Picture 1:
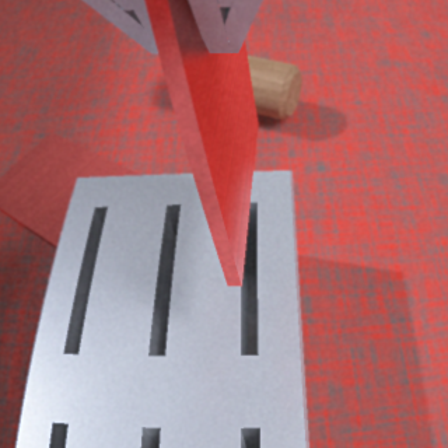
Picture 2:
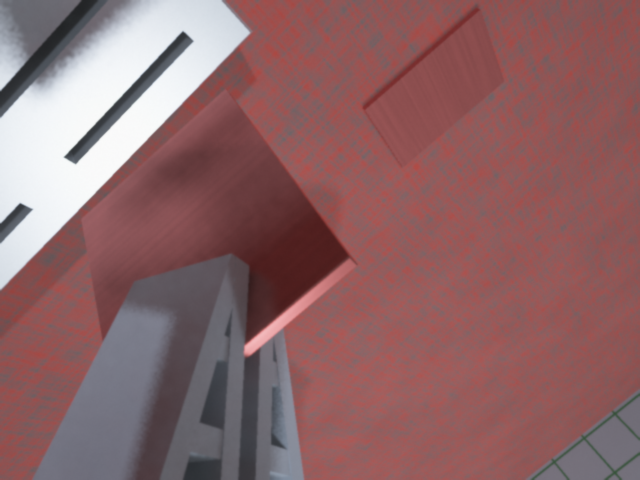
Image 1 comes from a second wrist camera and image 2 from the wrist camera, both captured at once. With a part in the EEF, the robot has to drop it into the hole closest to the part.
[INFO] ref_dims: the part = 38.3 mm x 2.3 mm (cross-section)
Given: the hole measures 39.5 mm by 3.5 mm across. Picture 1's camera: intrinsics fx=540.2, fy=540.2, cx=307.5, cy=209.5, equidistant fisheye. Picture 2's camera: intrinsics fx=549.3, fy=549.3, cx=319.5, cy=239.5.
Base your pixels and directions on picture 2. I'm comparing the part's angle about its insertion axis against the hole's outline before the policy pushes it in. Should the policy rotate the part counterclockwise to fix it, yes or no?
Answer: Yes.
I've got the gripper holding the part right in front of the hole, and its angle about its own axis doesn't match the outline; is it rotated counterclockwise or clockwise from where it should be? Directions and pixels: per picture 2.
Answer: It's rotated 4° clockwise from where it should be.
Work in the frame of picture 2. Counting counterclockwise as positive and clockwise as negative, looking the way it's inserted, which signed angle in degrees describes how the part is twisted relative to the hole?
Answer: -4°
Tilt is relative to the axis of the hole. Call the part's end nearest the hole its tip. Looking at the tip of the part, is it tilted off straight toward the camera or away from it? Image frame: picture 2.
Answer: Away
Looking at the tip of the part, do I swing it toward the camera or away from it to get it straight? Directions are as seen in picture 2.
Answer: Toward
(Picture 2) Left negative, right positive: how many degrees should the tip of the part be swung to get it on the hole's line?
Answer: -2°
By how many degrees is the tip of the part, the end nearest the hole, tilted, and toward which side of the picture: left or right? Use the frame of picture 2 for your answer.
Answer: 2° to the right
